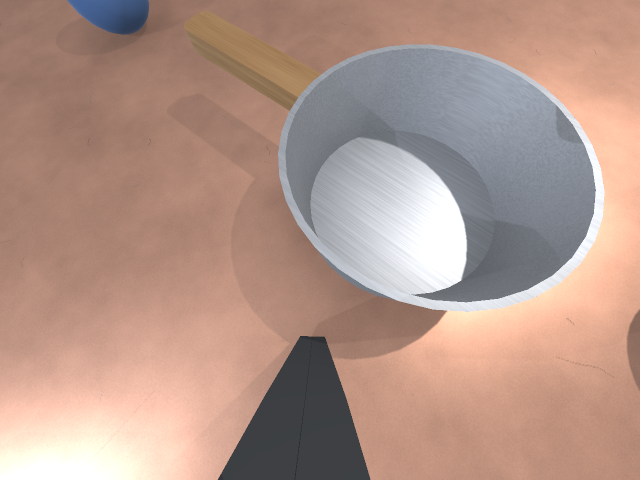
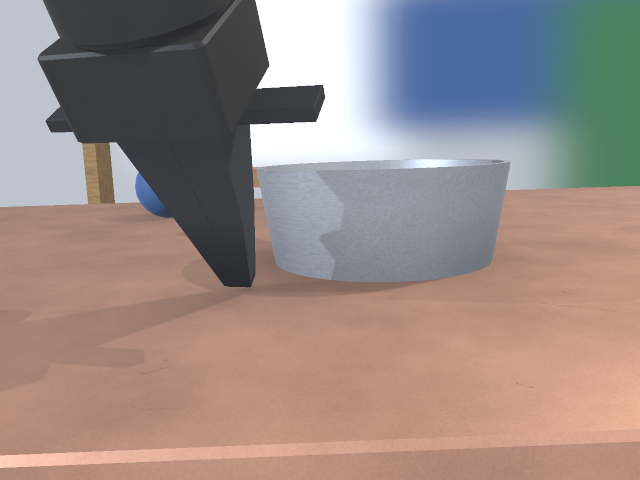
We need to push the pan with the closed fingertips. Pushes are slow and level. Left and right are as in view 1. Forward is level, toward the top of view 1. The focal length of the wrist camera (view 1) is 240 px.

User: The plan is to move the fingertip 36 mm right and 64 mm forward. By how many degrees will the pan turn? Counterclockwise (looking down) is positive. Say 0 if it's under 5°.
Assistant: 0

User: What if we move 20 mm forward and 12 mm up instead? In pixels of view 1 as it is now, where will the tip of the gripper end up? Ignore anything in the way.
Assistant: (311, 303)

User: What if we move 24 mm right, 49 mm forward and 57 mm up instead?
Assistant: (365, 222)
